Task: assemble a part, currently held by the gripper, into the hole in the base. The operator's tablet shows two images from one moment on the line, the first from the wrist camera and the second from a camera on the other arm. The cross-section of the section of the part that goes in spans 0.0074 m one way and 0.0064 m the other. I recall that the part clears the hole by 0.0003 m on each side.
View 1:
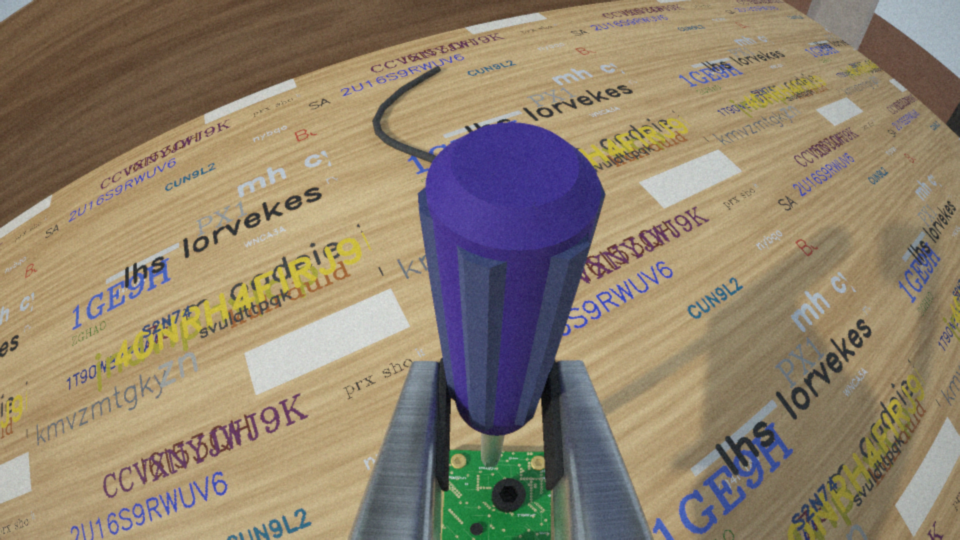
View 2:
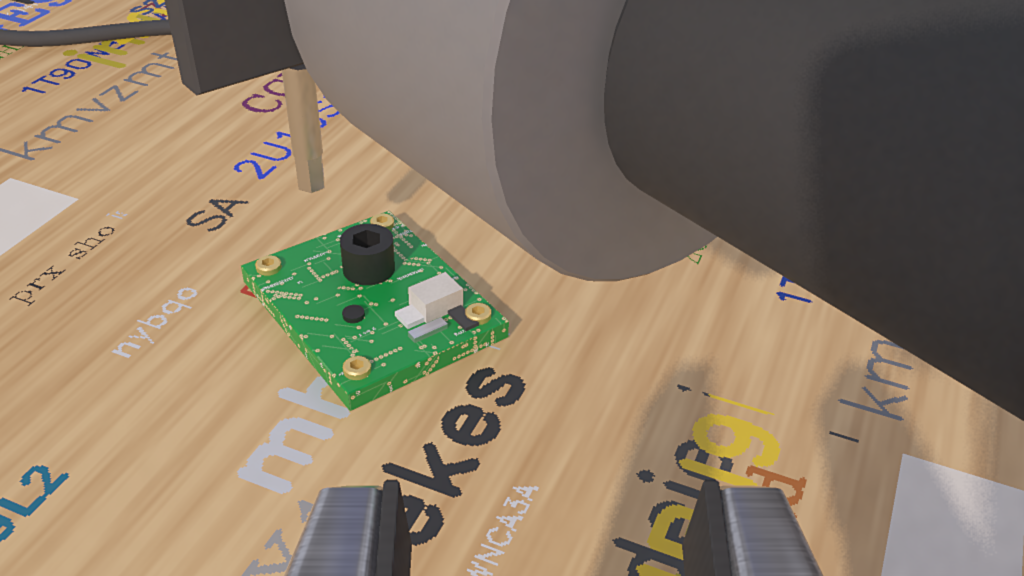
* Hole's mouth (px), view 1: (508, 494)
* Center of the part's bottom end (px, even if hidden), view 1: (490, 459)
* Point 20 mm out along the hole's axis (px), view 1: (512, 487)
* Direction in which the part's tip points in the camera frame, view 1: [0.00, 0.57, 0.82]
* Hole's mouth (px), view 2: (366, 238)
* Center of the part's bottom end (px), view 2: (311, 186)
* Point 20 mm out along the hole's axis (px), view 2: (361, 173)
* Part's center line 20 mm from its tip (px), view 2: (303, 116)
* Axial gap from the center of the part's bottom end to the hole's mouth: 12.5 mm
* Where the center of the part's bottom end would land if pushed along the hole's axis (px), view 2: (316, 226)
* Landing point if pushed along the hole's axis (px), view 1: (489, 465)
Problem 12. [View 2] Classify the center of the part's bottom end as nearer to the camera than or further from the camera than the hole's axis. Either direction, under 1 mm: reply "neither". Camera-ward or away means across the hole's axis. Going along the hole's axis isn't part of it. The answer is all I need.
Further
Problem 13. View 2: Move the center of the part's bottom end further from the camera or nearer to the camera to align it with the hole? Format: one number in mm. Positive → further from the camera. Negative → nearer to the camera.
-7.4
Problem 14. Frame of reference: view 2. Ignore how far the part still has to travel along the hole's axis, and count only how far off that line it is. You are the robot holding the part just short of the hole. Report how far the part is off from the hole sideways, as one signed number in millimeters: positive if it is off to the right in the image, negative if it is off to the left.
-12.3 mm
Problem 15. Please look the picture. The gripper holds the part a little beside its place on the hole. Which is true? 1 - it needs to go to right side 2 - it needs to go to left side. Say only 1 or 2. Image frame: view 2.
1
